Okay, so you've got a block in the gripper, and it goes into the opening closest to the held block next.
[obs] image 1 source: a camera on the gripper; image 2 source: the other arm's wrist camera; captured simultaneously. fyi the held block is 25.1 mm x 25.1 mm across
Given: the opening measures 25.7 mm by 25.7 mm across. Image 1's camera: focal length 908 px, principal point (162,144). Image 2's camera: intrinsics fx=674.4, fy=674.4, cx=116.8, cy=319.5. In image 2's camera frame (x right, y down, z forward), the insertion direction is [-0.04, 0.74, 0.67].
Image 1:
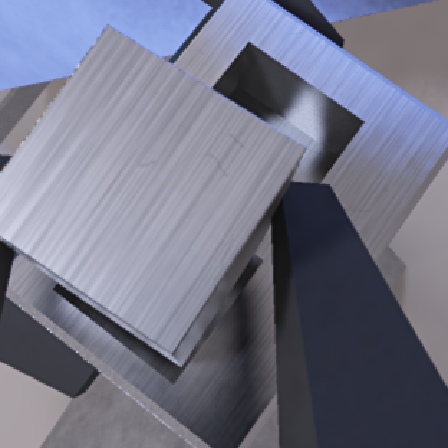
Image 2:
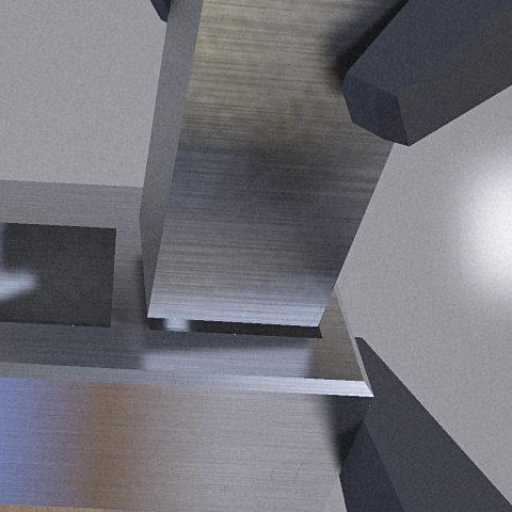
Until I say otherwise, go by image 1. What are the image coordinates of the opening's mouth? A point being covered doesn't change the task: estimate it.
(158,274)

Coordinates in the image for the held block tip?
(160,260)

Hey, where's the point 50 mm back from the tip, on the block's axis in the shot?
(144,202)

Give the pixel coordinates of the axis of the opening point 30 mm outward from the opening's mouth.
(160,241)

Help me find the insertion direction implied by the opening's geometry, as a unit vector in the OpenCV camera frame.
[-0.01, 0.29, 0.96]

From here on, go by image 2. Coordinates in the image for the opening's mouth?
(228,279)

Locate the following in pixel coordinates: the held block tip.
(221,268)

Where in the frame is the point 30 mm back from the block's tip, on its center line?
(269,85)

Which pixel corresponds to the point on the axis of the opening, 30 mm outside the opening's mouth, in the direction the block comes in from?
(262,103)

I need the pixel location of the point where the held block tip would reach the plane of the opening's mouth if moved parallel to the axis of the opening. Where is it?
(218,283)

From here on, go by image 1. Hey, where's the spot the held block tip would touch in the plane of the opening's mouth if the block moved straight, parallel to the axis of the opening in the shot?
(160,263)

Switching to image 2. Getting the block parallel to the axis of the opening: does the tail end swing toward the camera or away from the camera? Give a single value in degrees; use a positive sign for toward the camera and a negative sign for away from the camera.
0

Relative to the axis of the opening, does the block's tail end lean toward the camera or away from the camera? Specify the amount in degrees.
0 degrees

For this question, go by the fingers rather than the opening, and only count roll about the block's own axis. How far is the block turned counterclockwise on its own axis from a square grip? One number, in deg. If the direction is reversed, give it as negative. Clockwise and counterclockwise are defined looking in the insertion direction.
-29

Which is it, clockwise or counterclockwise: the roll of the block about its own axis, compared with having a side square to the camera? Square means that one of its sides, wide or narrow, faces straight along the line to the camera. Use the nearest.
Counterclockwise

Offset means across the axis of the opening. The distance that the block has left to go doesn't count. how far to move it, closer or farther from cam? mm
farther, 1.3 mm

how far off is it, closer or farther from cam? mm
closer, 1.3 mm

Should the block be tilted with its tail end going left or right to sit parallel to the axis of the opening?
Left

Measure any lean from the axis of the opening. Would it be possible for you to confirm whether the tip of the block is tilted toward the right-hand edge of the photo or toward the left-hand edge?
It is tilted toward the left-hand edge.

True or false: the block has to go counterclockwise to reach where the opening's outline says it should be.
False.

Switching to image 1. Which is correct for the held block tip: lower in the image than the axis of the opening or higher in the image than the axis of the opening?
Higher

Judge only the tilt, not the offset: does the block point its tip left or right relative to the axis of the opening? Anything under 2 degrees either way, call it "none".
Right

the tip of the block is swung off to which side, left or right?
right
